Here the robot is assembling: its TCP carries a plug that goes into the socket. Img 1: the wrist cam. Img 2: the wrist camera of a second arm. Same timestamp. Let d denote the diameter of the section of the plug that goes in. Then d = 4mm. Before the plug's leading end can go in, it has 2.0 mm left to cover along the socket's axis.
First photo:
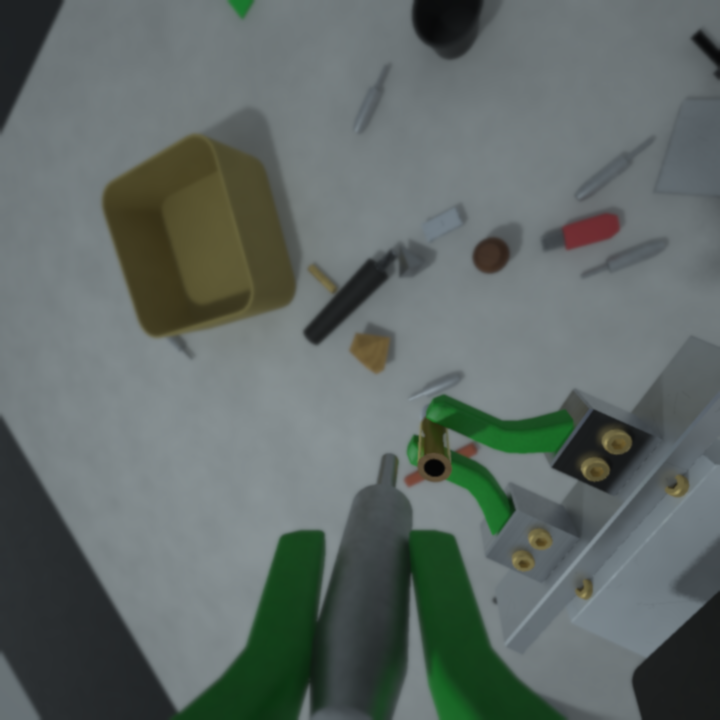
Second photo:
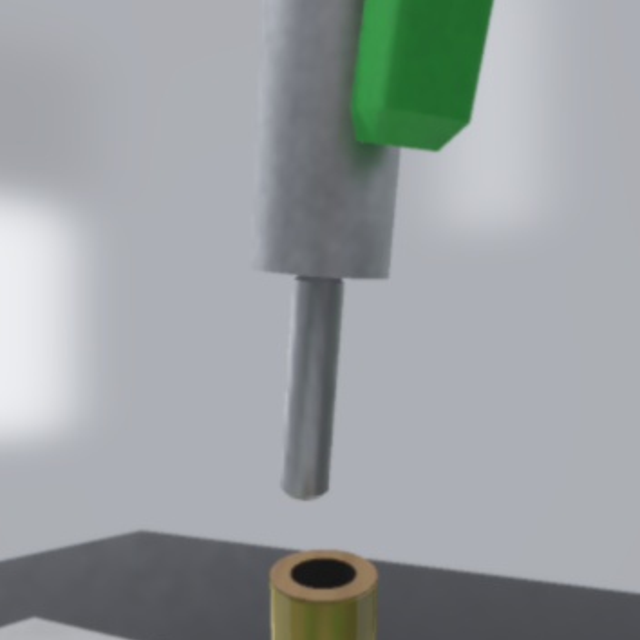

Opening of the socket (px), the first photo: (434, 467)
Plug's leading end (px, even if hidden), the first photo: (389, 459)
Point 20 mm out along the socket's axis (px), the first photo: (435, 535)
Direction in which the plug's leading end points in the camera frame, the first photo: [0.15, -0.25, 0.96]
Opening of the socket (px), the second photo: (323, 573)
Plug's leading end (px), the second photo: (304, 494)
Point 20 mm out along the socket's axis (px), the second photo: (322, 282)
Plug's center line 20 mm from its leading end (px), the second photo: (321, 246)
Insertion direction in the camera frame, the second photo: [0.01, 0.98, 0.22]
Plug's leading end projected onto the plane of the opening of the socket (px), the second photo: (304, 517)
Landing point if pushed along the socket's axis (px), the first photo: (390, 454)
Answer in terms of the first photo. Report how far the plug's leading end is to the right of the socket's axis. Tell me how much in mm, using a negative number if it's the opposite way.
-9.6
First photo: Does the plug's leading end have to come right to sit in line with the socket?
Yes
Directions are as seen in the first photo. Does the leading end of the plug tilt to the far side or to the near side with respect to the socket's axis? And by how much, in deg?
4° to the far side
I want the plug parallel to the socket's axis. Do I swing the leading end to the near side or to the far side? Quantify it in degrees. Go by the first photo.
4° to the near side
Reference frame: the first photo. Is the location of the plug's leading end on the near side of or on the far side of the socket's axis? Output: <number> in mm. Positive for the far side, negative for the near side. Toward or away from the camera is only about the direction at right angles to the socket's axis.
-2.0
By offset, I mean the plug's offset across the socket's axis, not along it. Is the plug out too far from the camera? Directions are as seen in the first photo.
No
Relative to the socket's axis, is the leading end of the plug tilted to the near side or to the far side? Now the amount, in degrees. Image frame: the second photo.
1° to the near side
